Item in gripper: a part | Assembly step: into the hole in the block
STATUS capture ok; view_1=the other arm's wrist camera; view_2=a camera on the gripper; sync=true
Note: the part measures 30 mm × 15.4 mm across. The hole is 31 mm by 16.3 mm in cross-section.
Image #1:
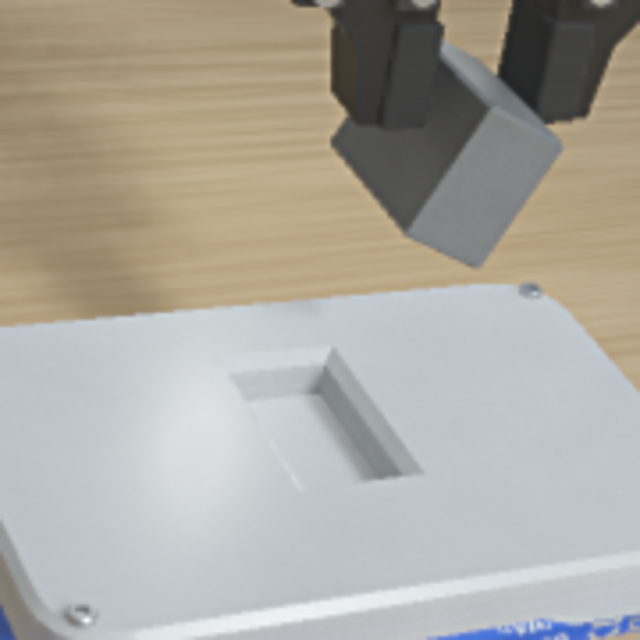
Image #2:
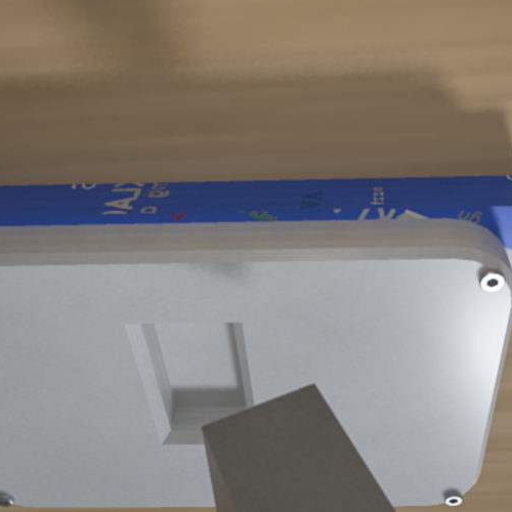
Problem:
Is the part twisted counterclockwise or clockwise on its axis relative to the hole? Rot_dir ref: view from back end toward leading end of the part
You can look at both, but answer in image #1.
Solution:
clockwise
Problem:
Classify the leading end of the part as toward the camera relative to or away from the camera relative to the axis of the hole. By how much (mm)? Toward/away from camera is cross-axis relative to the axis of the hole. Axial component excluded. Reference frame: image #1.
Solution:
away, 20.8 mm
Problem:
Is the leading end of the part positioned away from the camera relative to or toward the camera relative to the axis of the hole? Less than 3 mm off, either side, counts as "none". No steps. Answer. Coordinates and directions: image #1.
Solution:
away
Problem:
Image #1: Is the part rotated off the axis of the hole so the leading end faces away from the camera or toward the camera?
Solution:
toward
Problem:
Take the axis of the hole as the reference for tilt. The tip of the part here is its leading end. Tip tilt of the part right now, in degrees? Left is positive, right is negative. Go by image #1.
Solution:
+23°
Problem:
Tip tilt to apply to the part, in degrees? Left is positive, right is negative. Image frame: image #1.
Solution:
-23°
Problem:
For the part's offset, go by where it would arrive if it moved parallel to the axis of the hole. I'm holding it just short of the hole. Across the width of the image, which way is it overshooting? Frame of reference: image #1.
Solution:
To the right.
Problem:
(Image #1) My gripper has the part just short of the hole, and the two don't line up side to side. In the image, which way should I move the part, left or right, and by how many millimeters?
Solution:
Left, 6.5 mm
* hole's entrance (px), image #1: (317, 414)
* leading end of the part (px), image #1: (401, 206)
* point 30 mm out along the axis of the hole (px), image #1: (349, 245)
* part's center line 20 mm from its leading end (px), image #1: (473, 100)
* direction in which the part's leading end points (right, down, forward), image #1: [-0.56, 0.80, 0.21]
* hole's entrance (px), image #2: (198, 389)
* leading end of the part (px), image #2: (264, 471)
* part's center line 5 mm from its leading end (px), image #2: (278, 500)
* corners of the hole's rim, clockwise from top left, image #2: (138, 332), (231, 330), (249, 438), (169, 438)
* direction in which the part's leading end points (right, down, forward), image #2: [-0.44, -0.52, 0.73]
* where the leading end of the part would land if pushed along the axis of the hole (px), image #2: (276, 332)
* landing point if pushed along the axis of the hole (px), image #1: (372, 350)
